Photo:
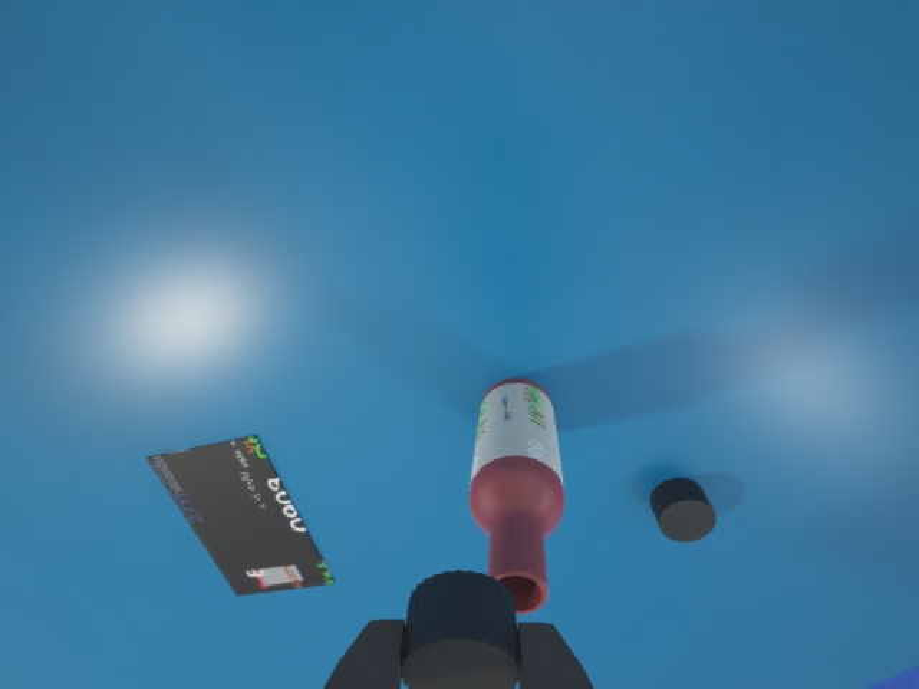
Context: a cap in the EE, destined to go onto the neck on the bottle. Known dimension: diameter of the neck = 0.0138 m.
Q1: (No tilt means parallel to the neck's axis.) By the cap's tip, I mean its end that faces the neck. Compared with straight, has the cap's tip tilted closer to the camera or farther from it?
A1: Closer to the camera.
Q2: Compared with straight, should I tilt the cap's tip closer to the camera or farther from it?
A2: Farther from the camera.
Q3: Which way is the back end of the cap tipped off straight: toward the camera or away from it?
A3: The back end is tipped away from the camera.
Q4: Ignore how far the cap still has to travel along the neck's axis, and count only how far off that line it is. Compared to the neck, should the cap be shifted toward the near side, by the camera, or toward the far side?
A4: Toward the far side, 9.6 mm.
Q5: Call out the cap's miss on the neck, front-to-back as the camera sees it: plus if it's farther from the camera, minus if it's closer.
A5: -9.6 mm
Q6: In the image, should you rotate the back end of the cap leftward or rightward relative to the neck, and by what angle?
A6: Leftward, 5°
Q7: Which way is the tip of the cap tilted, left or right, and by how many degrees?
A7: Left, 5 degrees
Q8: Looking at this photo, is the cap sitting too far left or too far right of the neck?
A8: It's sitting too far left.
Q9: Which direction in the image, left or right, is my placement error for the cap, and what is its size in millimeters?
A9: Left, 11.2 mm
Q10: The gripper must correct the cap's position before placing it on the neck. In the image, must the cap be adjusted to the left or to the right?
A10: To the right
